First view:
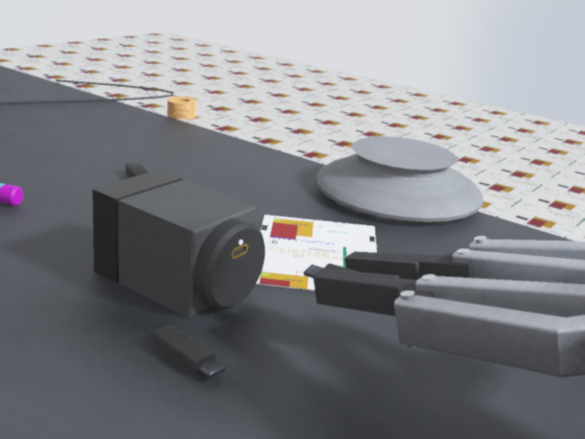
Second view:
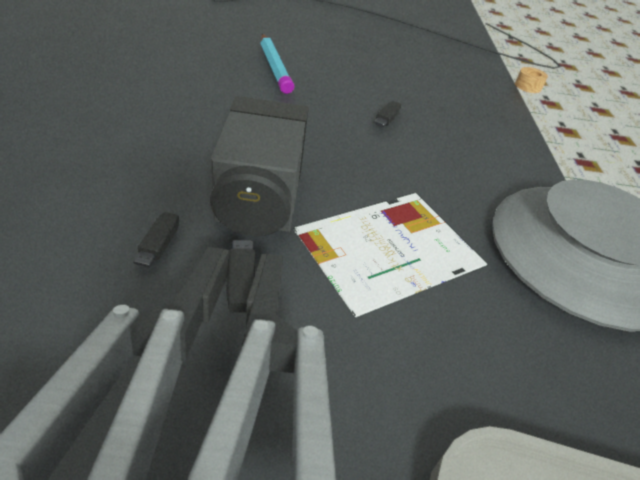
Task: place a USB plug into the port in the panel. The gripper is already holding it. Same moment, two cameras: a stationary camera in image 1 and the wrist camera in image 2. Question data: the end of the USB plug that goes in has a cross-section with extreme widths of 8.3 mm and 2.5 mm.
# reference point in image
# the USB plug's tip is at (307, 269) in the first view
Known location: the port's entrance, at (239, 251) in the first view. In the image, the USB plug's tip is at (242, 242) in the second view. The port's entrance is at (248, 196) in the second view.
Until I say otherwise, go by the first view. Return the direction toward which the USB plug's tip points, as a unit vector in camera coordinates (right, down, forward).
[-0.88, -0.26, 0.39]

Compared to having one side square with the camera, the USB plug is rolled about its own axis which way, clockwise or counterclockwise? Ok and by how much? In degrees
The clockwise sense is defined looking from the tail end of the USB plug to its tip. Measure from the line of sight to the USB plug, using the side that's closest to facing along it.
31° counterclockwise

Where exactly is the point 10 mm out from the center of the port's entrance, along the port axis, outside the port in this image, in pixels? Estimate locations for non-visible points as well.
(258, 258)

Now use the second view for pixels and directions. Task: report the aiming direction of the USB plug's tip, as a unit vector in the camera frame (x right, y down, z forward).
[-0.09, -0.71, 0.70]

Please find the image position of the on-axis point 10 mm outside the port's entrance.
(244, 210)

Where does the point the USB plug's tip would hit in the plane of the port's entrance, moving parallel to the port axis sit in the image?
(255, 193)

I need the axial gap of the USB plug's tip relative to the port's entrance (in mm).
32.8

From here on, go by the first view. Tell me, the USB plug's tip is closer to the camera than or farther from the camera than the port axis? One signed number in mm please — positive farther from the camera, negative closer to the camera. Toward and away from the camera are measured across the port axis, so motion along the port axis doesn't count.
1.4

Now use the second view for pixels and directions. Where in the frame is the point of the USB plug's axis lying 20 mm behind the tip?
(241, 278)

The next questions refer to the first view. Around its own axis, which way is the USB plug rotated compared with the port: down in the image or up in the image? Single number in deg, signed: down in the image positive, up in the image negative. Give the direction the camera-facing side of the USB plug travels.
2

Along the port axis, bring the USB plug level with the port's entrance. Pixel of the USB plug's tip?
(244, 243)

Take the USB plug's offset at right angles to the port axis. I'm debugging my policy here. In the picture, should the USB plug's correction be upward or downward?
Downward

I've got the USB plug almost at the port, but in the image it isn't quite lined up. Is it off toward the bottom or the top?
top
